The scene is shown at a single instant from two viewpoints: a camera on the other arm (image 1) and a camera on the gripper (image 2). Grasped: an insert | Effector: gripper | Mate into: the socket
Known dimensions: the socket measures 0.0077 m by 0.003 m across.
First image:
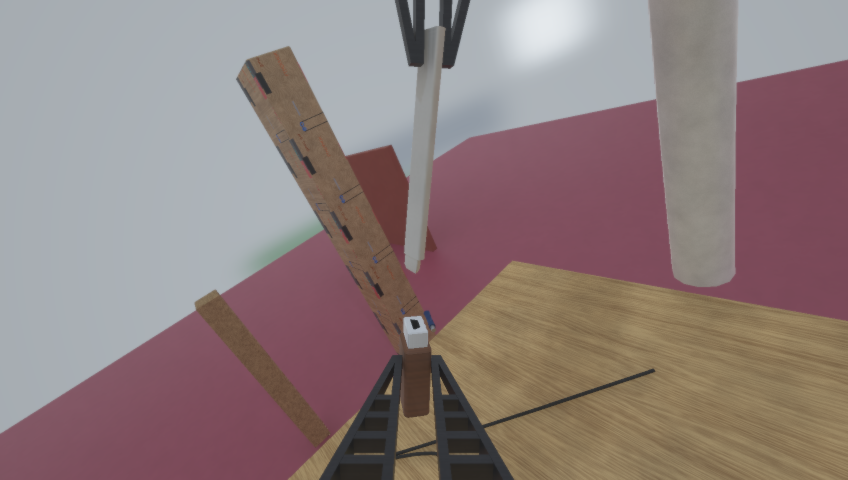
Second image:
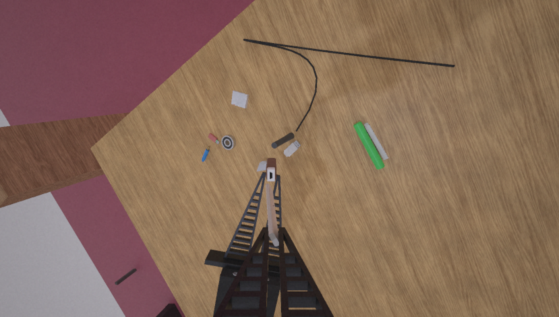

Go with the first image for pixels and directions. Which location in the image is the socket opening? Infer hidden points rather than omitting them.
(415, 324)
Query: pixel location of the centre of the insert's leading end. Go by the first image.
(412, 270)
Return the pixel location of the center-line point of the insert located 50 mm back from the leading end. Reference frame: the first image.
(424, 122)
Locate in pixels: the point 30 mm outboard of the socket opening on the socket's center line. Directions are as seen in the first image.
(416, 249)
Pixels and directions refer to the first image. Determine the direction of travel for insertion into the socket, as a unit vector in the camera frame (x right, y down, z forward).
[-0.02, 0.95, 0.30]
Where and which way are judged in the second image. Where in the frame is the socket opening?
(271, 175)
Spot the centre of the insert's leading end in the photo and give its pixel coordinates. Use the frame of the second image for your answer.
(269, 185)
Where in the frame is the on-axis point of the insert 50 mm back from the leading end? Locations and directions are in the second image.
(271, 215)
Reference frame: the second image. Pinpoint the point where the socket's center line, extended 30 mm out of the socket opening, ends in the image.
(270, 187)
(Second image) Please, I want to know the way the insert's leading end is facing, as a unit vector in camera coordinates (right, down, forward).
[-0.06, -0.29, 0.95]
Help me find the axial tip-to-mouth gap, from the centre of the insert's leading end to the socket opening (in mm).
22.8 mm
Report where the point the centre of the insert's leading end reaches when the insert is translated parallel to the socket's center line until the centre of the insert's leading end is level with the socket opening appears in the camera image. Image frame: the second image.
(269, 176)
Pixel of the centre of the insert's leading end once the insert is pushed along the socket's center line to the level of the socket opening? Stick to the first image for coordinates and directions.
(411, 326)
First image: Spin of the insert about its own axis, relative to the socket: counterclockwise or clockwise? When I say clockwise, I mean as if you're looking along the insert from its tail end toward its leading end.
Counterclockwise
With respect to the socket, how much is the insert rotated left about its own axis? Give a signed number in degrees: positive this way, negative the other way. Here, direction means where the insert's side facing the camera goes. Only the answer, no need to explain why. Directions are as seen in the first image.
-26
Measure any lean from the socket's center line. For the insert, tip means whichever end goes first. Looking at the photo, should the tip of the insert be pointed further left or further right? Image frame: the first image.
It should be pointed further right.
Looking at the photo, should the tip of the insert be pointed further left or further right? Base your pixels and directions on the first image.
It should be pointed further right.
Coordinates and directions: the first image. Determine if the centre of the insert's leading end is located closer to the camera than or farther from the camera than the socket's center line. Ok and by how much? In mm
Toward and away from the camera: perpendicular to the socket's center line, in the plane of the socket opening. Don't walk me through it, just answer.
Closer, 1.7 mm
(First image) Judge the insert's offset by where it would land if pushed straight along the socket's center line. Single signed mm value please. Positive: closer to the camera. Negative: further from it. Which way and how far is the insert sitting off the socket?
1.7
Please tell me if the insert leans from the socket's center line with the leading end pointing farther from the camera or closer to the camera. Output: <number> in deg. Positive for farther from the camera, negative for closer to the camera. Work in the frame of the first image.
0
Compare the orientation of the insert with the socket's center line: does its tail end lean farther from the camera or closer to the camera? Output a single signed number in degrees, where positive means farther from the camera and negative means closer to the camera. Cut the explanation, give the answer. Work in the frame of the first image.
0
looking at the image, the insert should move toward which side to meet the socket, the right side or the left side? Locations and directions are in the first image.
the right side
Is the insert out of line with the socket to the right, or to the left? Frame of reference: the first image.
left
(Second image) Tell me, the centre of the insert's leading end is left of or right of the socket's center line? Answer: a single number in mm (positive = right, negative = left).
-1.5
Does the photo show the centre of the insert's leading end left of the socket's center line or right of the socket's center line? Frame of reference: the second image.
Left
